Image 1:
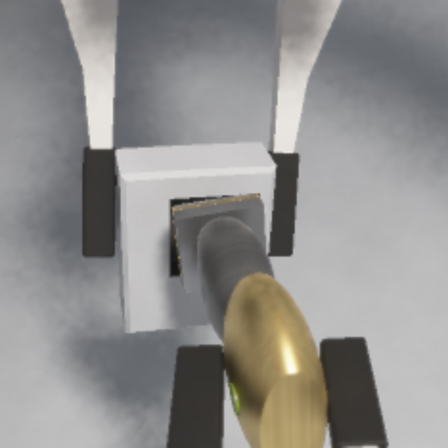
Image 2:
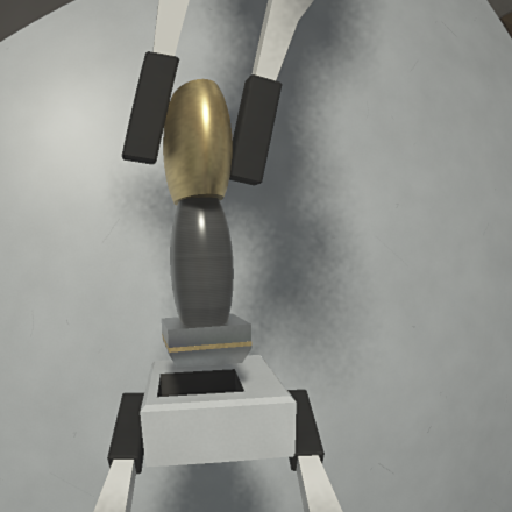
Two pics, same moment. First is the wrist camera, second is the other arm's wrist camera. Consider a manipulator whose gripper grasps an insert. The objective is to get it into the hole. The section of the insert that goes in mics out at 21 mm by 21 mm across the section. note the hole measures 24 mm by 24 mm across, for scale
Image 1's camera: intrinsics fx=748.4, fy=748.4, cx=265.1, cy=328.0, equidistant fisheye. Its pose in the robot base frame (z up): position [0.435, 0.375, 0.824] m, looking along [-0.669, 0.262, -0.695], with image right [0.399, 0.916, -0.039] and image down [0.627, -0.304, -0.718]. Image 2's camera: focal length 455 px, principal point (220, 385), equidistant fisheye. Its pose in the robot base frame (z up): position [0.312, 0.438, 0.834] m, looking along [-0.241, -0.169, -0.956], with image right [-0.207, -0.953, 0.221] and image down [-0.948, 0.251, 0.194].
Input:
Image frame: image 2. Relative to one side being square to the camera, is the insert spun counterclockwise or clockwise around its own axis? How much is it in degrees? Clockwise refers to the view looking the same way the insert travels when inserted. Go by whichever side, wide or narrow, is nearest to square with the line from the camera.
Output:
Counterclockwise, 9.1°

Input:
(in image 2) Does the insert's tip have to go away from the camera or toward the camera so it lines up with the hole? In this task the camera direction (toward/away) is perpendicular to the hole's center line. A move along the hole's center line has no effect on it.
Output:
Away

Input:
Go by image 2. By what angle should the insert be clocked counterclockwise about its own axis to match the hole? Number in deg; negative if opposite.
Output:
-6.7

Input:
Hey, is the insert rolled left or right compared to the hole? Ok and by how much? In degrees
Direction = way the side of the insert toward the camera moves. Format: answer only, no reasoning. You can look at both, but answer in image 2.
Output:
Right, 6.7°

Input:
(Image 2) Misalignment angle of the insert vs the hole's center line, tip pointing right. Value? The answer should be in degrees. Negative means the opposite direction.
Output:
-0.1
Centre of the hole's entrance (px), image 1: (213, 236)
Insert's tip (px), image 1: (215, 228)
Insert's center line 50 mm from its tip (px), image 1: (263, 354)
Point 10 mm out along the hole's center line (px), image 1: (221, 255)
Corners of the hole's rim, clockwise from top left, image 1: (169, 198), (260, 193), (254, 270), (169, 277)
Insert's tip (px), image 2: (204, 358)
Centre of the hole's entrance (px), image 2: (199, 381)
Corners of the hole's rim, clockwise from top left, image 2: (160, 373), (234, 369), (245, 391), (156, 397)
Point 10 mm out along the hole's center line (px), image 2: (197, 348)
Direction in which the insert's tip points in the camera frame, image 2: [0.04, 0.96, 0.29]
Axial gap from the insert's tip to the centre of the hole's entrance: 0.9 cm
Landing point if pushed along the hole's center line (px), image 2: (206, 389)
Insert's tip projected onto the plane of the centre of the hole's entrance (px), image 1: (208, 212)

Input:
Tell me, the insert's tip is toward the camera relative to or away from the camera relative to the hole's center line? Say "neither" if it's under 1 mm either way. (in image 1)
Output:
Toward
